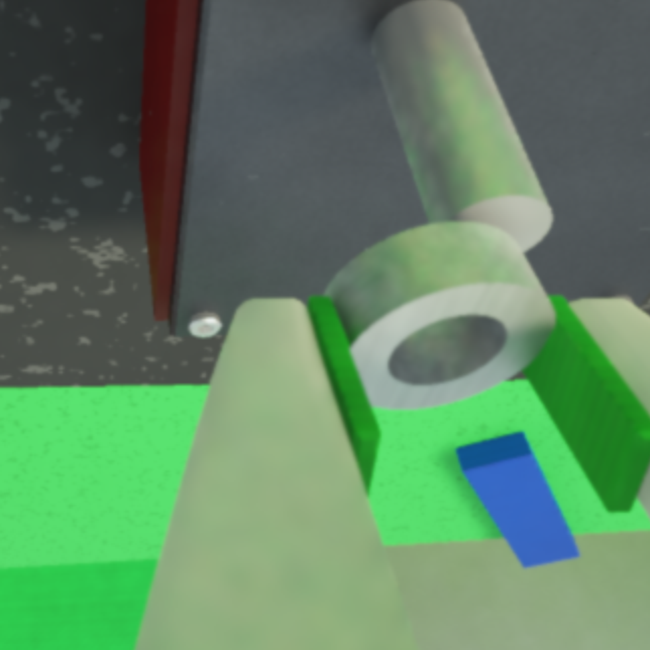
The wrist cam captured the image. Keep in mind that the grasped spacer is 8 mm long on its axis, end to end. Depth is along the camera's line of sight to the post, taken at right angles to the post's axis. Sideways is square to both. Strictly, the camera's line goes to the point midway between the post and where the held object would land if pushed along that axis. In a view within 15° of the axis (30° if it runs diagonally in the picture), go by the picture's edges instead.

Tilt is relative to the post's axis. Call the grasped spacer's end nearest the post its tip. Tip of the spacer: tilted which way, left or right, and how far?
6° to the left
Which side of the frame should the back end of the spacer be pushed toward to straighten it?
Left
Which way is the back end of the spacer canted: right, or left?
It's canted right.
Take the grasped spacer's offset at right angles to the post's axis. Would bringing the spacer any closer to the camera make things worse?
No
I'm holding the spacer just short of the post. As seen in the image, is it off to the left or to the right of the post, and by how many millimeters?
To the left, 8.8 mm
